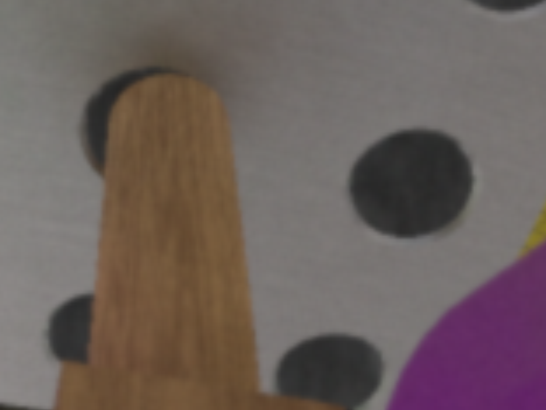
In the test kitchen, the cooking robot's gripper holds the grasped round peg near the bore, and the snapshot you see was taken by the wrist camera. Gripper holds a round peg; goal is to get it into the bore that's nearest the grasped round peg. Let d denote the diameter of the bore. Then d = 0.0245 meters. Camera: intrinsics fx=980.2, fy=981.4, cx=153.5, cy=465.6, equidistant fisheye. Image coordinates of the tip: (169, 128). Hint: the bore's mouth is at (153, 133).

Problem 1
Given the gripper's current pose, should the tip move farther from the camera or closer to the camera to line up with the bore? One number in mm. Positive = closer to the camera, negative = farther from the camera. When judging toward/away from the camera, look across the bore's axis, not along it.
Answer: -1.3
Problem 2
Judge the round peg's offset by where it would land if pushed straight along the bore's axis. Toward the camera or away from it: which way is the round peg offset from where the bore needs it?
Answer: Toward
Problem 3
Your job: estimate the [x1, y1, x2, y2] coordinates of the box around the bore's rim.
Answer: [85, 73, 220, 190]
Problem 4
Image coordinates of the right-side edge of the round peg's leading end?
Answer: (229, 128)
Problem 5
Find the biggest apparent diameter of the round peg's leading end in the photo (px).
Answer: 120
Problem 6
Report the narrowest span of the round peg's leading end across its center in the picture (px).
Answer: 104
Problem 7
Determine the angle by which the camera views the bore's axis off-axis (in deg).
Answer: 28.0
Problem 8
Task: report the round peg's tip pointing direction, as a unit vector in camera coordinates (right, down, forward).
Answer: [0.00, -0.74, 0.68]
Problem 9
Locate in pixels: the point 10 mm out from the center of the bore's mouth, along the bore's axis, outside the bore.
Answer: (153, 160)
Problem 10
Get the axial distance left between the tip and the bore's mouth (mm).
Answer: 0.2
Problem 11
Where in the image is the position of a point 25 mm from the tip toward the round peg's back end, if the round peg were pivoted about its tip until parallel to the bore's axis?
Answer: (170, 200)
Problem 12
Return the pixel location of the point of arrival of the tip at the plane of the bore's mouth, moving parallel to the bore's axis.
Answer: (169, 127)
